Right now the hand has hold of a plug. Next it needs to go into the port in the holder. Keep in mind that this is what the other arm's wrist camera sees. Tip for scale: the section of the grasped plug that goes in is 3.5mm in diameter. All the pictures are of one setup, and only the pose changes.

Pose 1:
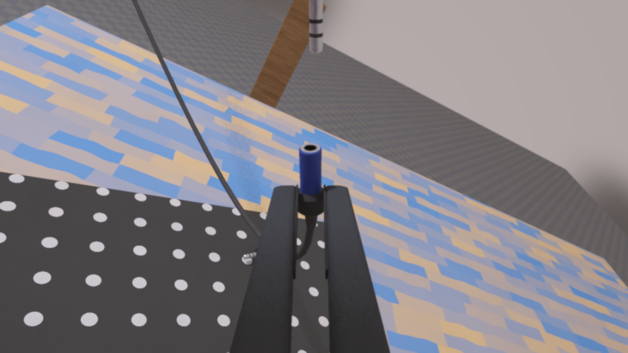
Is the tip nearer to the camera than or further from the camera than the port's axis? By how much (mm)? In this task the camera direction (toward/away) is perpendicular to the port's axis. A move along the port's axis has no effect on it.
1 mm further
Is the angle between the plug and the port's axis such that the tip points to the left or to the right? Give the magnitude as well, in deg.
0°
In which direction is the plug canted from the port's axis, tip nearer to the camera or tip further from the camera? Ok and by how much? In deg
0°
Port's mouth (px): (310, 147)
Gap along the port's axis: 29 mm

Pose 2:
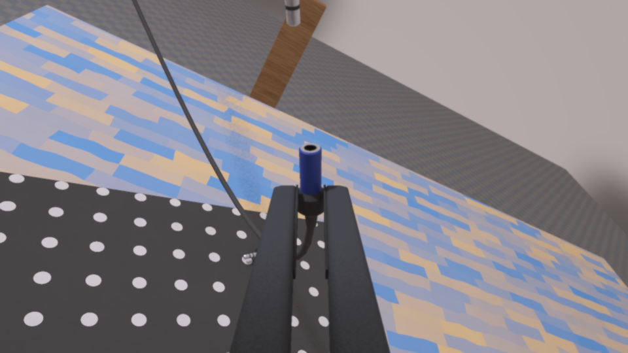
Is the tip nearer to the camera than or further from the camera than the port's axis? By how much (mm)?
0 mm
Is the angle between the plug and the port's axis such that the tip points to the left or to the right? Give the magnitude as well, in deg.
2° right
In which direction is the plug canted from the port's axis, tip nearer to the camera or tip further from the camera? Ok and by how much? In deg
11° further
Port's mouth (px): (310, 147)
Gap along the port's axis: 36 mm
